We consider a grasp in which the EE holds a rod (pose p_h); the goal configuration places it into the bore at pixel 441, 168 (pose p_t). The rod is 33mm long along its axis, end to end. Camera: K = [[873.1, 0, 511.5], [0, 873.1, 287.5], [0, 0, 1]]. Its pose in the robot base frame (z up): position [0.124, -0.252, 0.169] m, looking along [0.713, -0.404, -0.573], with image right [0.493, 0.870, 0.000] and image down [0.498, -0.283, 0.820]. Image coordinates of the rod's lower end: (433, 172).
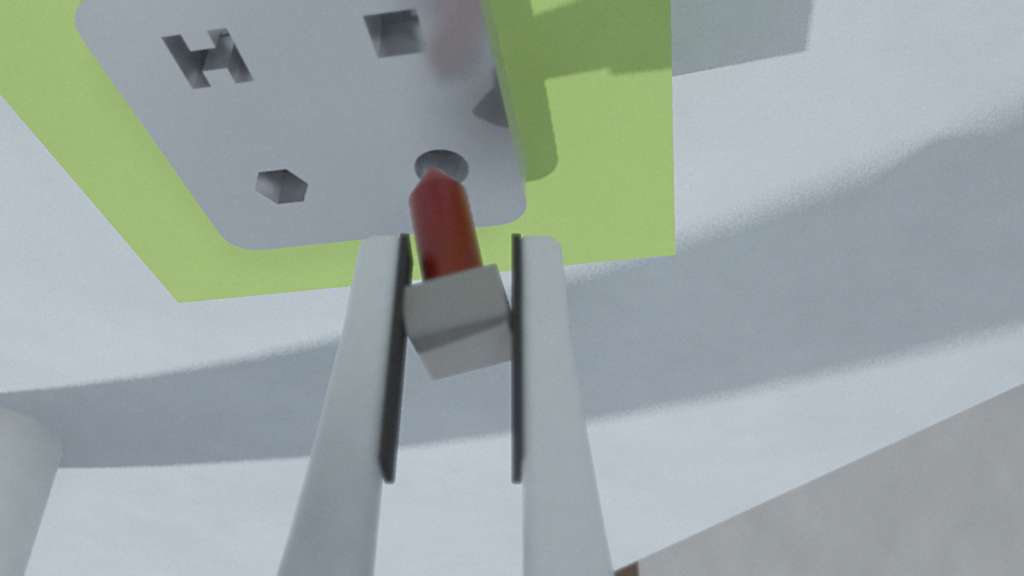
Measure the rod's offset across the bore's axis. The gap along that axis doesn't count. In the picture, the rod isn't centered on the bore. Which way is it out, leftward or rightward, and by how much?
Leftward, 1.4 mm
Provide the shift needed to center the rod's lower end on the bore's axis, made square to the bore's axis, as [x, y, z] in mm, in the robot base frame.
[9.7, -5.4, 0.0]
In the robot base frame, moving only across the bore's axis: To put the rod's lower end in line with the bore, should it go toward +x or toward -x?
+x
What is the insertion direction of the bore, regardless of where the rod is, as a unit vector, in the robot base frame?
[0.00, 0.00, -1.00]
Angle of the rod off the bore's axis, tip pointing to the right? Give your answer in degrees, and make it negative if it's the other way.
-11
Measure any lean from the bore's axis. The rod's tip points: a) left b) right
a
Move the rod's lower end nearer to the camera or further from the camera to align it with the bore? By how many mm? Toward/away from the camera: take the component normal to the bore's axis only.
further, 11.0 mm
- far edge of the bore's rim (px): (440, 187)
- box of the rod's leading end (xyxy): [425, 167, 440, 177]
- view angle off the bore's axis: 47 degrees
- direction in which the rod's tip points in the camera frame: [-0.20, -0.81, 0.55]
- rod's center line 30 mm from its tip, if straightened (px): (421, 335)
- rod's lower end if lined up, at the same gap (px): (438, 217)
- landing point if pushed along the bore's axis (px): (436, 122)
